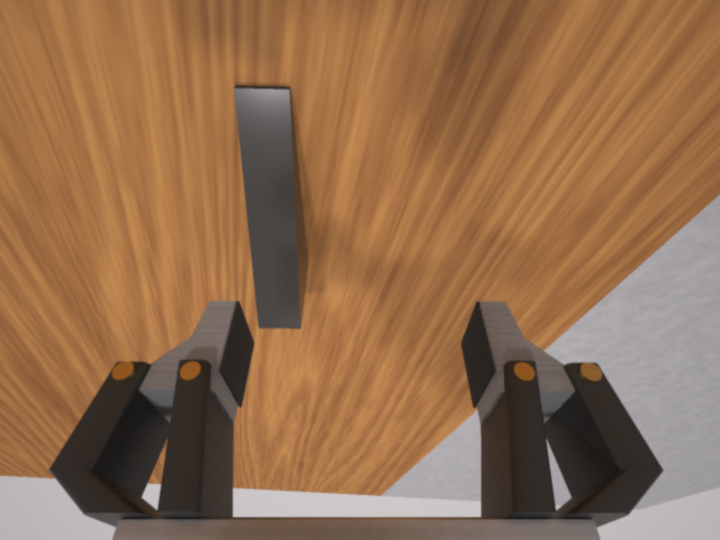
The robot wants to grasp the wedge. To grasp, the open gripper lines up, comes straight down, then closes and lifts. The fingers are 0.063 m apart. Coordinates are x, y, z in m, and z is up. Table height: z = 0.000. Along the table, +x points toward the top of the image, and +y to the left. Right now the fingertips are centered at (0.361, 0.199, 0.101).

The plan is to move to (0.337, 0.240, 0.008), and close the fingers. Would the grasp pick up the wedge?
Yes

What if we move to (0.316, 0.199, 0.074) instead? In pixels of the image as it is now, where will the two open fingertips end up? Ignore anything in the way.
(283, 328) and (433, 329)

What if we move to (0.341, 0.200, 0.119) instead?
(249, 411) and (462, 411)

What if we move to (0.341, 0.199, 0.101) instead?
(261, 358) and (454, 359)

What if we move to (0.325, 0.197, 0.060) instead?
(288, 289) and (437, 290)

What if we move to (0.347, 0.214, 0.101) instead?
(211, 349) and (412, 349)

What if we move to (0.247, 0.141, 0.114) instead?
(414, 480) and (545, 480)

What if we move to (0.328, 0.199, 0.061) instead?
(282, 287) and (434, 287)
